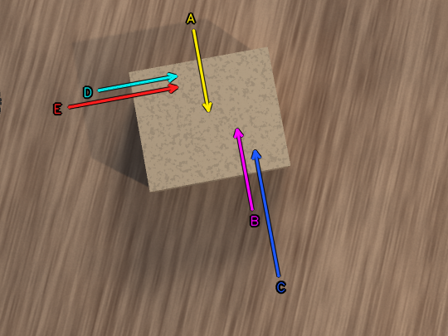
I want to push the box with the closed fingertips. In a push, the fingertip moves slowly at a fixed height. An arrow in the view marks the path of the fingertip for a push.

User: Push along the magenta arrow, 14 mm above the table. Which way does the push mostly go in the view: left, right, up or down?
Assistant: up

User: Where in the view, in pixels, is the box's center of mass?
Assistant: (210, 122)

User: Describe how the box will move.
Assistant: It slides, and turns counterclockwise by about 20° (seen from above).
